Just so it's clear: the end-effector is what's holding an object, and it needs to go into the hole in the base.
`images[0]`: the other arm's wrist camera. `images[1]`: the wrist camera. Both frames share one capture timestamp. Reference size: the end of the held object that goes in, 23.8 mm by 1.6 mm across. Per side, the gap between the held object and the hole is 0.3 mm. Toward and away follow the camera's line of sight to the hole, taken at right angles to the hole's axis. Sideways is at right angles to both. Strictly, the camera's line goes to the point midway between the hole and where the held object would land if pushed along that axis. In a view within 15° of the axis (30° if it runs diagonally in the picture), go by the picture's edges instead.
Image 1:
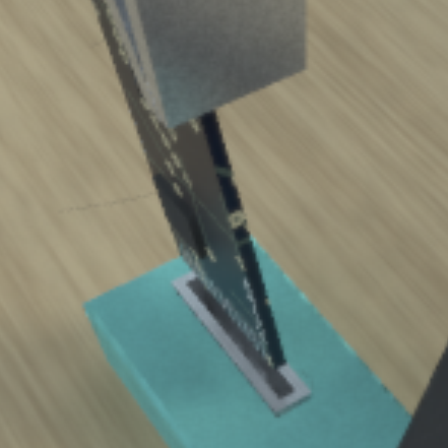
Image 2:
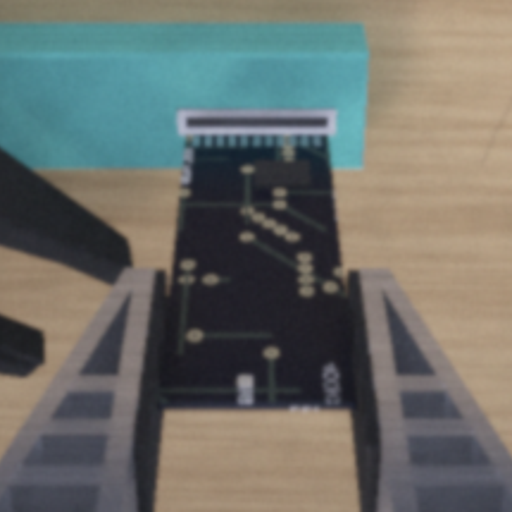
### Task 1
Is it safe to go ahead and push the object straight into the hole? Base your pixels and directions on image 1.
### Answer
Yes. It's lined up and straight, so push it straight in.
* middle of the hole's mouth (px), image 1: (238, 334)
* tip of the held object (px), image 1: (231, 308)
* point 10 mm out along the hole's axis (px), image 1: (220, 279)
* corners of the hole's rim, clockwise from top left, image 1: (185, 282), (200, 275), (295, 390), (280, 399)
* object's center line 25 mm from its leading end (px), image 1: (181, 151)
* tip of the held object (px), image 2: (257, 137)
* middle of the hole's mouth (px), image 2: (256, 122)
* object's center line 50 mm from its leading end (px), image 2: (257, 339)
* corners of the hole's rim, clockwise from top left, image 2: (185, 117), (328, 117), (327, 128), (186, 128)
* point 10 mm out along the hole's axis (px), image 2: (256, 153)
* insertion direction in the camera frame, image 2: [0.00, -0.48, 0.88]
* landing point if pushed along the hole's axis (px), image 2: (257, 123)
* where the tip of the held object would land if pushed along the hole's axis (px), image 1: (239, 333)
